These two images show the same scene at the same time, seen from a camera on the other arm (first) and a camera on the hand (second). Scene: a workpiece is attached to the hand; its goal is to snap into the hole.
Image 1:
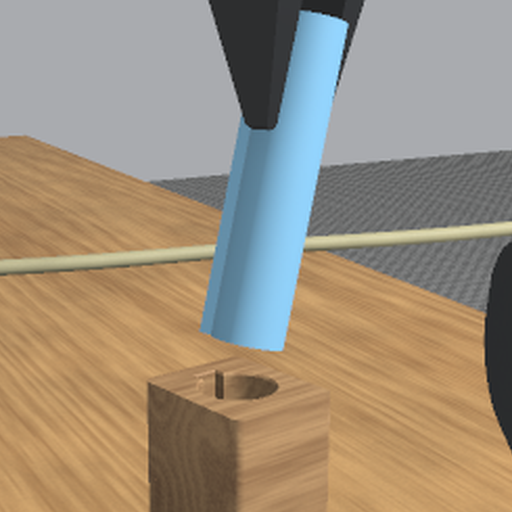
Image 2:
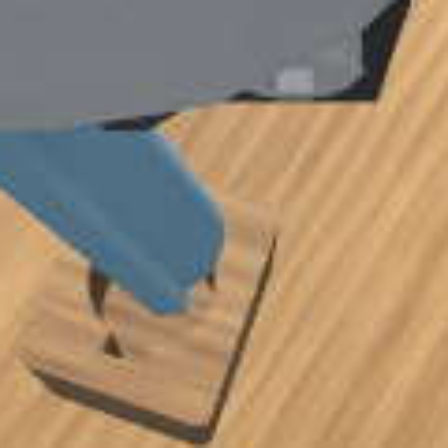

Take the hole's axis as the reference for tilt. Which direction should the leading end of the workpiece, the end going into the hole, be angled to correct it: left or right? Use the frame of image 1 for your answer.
right
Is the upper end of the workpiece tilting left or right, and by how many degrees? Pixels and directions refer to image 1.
Right, 10.7 degrees
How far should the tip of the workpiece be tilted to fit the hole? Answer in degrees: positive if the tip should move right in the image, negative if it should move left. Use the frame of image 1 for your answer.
+10.7°
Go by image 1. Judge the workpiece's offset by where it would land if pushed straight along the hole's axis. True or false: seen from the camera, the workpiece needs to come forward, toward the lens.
False
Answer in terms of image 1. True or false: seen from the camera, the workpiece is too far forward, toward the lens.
True
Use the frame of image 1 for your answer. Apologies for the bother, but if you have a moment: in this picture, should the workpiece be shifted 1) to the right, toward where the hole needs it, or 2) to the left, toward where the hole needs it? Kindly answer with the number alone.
2
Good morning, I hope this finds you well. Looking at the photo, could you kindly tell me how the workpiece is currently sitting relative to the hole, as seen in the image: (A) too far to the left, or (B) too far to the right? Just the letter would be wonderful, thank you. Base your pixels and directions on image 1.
B
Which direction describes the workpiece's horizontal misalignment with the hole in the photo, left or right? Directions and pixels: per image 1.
Right
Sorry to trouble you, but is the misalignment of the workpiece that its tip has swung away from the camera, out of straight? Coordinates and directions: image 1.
No
